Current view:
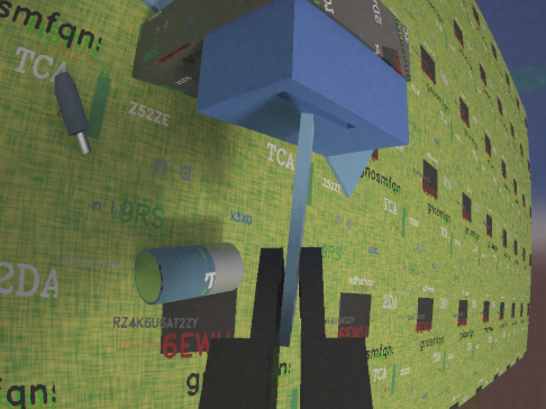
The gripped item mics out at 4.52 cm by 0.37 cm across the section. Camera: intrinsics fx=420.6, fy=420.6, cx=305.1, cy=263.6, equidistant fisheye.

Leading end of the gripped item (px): (308, 123)
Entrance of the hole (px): (319, 111)
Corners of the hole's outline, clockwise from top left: (274, 94), (284, 91), (356, 127), (347, 129)
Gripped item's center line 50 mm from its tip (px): (294, 260)
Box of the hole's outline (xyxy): [274, 91, 356, 129]
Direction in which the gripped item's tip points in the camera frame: [0.10, -0.98, -0.19]
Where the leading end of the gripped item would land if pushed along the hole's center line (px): (308, 105)

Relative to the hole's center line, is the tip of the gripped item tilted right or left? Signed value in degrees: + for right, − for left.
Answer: 5

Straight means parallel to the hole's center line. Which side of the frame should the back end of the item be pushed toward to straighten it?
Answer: Right

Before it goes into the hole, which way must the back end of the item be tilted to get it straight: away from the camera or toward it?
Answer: The back end must be tilted 11° toward the camera.

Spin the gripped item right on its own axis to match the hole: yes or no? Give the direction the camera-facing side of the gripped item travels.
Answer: No

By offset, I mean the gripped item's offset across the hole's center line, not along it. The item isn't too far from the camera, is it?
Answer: No, it isn't.

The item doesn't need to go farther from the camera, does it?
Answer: Yes, it does.
